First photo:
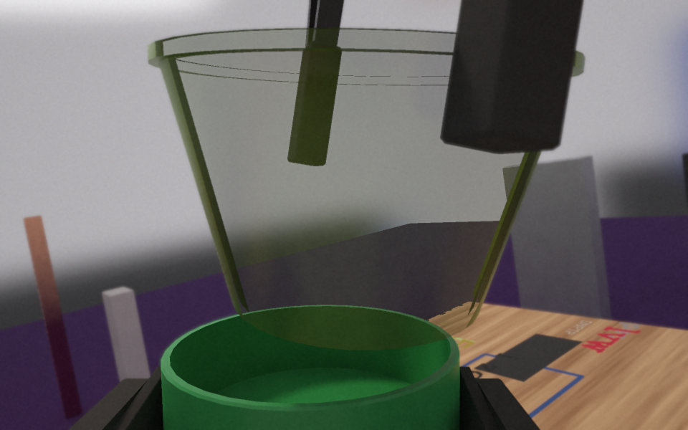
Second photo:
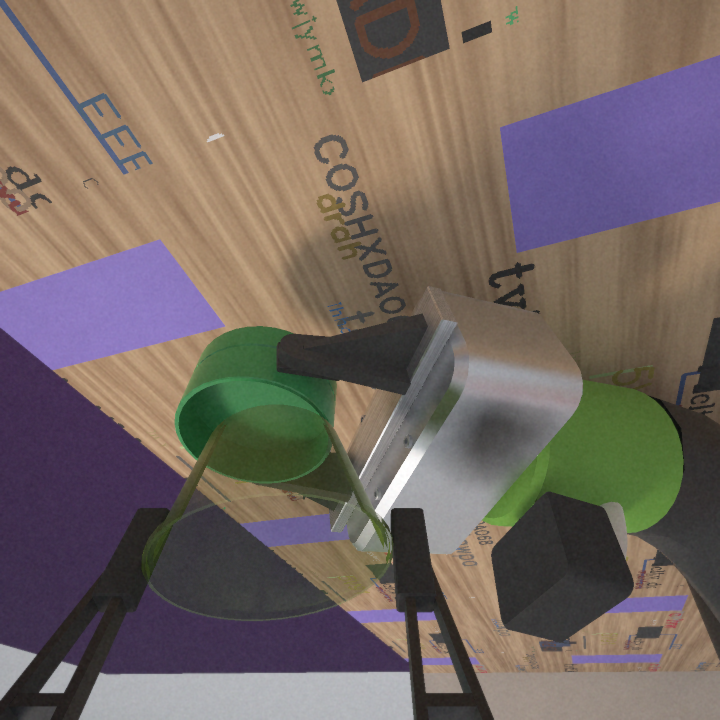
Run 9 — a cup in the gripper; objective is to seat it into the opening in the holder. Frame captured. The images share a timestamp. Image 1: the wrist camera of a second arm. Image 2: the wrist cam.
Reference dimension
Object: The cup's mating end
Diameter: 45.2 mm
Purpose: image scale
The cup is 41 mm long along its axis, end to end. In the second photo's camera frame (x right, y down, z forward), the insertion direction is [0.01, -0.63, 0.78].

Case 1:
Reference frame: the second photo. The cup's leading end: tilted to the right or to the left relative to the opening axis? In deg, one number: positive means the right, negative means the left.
-8

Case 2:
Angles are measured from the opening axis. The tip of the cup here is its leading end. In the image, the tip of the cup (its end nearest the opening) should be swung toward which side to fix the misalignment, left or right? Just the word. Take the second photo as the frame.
right

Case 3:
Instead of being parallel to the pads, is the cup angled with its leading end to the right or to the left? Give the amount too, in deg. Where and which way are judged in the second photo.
left, 7°

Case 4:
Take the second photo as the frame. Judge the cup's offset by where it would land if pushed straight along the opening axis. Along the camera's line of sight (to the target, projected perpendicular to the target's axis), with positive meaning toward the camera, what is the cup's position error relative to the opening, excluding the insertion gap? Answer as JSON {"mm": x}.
{"mm": 8.4}

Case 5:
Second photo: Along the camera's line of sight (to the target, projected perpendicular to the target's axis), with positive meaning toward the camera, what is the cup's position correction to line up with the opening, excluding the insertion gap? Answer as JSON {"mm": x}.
{"mm": -8.4}
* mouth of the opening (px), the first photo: [312, 341]
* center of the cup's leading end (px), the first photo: [355, 292]
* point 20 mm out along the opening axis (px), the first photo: [310, 244]
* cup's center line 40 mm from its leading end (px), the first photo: [362, 70]
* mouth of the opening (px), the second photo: [254, 436]
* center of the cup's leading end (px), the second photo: [275, 451]
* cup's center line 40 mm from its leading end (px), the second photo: [273, 561]
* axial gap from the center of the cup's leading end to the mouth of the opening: 11.9 mm
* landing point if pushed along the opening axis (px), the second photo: [280, 425]
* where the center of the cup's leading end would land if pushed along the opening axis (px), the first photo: [356, 354]

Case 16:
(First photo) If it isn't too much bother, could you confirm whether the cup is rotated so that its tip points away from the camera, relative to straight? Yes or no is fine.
Yes

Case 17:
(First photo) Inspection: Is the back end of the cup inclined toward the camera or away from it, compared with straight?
The back end is inclined 8° toward the camera.
